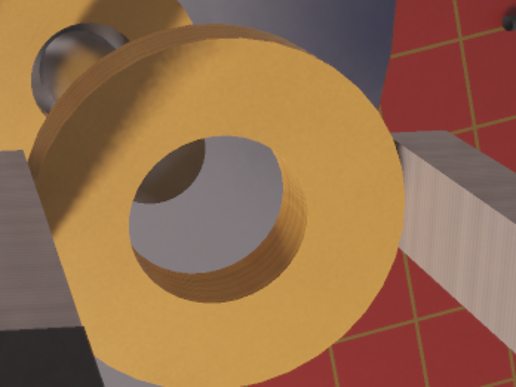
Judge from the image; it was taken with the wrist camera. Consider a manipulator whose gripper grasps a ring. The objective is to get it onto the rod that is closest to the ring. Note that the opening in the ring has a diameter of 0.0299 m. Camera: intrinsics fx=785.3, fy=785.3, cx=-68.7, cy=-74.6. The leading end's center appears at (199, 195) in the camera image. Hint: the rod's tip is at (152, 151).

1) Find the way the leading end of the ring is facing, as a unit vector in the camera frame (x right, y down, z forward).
[-0.03, -0.16, 0.99]

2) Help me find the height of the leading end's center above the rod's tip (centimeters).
1.9

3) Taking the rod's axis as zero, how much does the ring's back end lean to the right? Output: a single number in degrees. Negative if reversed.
-2

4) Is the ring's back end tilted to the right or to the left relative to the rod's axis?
Left

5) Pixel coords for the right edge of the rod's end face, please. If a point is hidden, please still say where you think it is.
(205, 150)

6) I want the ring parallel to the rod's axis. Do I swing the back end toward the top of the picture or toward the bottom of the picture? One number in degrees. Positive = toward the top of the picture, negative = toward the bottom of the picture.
3

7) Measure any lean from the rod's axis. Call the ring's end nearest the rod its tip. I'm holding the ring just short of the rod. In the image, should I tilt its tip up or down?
Down

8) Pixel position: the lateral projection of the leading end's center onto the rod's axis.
(190, 194)

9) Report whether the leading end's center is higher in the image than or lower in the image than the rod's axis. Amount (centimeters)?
0.0 cm

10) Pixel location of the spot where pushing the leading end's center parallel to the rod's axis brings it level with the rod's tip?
(160, 152)
